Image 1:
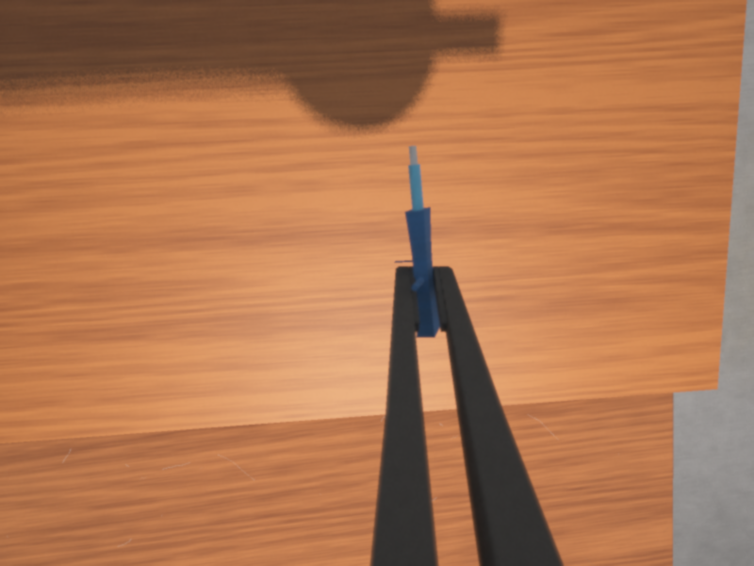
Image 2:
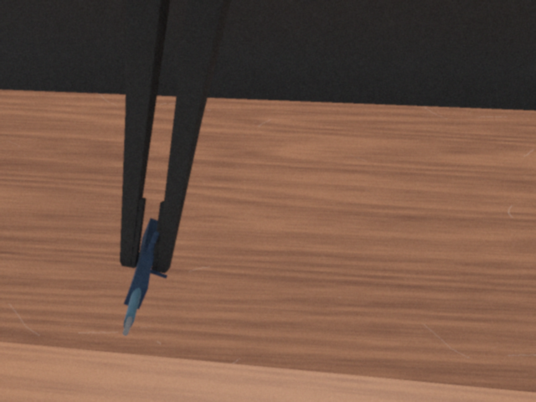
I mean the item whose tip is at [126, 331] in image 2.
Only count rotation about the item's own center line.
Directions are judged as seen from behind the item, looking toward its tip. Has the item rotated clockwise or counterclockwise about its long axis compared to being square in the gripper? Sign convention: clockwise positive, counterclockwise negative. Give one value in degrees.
-18
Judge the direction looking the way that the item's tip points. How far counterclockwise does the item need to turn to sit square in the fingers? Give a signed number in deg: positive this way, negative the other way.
-18
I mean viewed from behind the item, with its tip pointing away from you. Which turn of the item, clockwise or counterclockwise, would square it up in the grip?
clockwise
